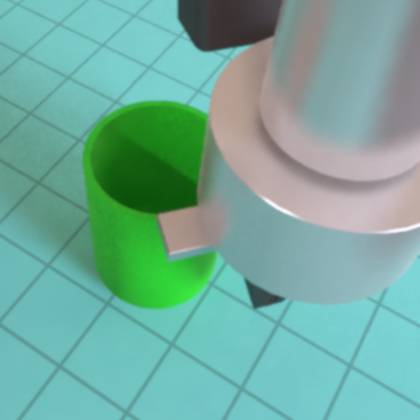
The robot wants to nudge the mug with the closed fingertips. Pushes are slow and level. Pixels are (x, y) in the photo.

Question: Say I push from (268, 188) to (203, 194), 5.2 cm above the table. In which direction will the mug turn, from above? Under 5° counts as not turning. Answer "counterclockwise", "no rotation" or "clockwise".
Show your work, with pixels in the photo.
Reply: In the photo, it goes mostly left.
The center of mass is at (166, 209). Projected to the push's height, it's at (167, 193).
The push's line passes through the center of mass.
Pushing left, through the center of mass, slides it with almost no turn.
Answer: no rotation
